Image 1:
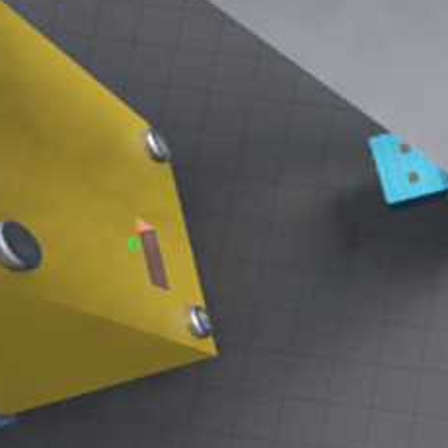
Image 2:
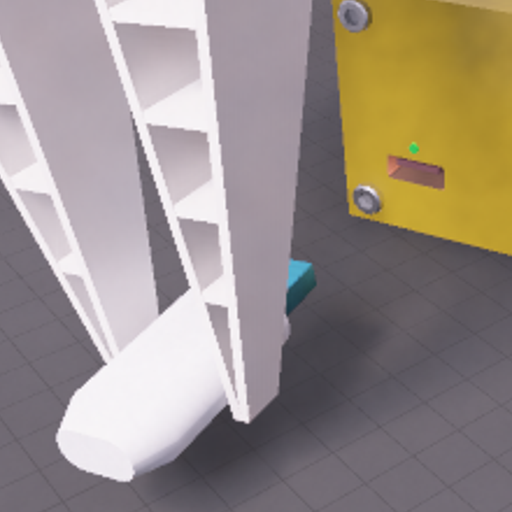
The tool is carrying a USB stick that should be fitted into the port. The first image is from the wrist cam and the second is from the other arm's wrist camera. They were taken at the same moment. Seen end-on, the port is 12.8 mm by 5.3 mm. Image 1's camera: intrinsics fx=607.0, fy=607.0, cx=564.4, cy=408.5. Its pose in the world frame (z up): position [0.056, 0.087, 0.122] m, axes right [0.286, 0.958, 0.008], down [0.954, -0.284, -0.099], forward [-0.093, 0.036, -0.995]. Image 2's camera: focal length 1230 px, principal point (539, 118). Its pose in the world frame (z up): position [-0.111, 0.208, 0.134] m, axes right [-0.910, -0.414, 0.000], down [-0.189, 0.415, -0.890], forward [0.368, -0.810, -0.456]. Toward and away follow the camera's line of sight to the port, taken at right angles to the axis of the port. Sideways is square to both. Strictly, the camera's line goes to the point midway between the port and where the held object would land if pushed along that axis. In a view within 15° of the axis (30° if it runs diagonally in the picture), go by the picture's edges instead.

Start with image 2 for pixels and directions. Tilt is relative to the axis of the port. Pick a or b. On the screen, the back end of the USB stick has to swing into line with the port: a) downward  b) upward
b
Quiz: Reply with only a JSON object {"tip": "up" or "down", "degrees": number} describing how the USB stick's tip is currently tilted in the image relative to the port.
{"tip": "up", "degrees": 2}
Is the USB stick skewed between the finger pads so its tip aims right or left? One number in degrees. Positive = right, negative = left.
0
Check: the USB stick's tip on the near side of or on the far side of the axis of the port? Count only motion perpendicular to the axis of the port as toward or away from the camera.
Near side
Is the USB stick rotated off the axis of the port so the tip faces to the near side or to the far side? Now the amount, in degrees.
2° to the near side
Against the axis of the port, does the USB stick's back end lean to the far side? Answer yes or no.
Yes
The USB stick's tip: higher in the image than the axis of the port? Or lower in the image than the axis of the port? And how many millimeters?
2.8 mm higher
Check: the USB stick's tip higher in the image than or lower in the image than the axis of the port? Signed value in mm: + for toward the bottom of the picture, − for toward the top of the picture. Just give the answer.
-2.8
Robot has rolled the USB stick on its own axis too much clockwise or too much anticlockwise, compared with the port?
anticlockwise
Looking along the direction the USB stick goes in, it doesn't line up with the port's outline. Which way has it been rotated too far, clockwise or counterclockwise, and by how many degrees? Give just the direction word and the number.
counterclockwise 5
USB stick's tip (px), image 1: (379, 176)
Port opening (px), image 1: (153, 255)
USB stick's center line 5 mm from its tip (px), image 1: (407, 169)
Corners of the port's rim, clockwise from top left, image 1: (135, 217), (155, 228), (170, 292), (151, 284)
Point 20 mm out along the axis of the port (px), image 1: (261, 225)
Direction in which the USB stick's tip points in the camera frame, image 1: [-0.95, 0.28, -0.09]
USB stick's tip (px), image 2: (285, 268)
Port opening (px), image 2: (415, 172)
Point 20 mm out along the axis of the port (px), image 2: (361, 221)
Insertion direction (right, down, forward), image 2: [0.41, -0.41, 0.81]
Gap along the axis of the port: 43.8 mm
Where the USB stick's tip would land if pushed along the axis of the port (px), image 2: (416, 152)
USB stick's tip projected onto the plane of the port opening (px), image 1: (135, 244)
